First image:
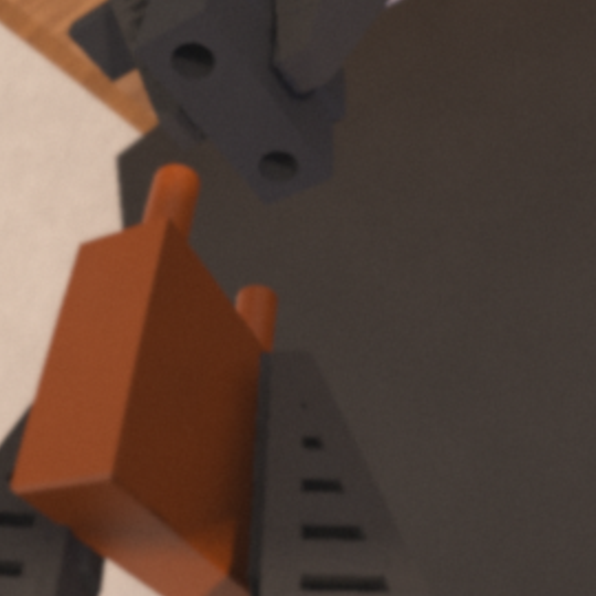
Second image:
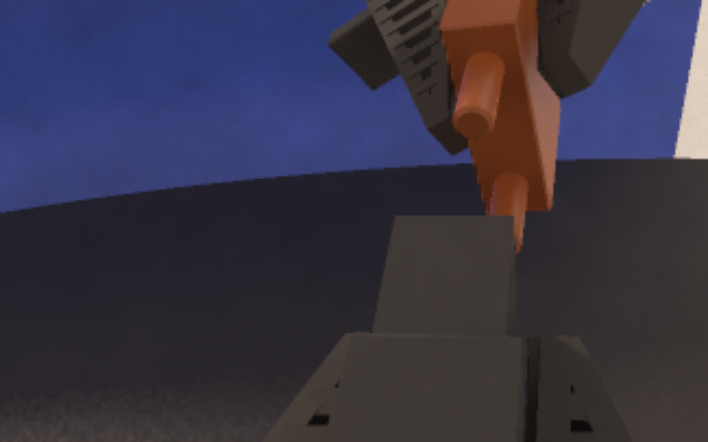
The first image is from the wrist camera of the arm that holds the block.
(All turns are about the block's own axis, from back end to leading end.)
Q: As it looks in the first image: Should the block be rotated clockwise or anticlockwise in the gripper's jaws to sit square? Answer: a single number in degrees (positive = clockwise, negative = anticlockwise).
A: +25

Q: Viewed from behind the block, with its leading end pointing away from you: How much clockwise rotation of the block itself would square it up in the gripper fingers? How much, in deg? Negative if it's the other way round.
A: +25

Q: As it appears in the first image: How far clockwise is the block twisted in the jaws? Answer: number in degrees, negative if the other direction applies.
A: -25
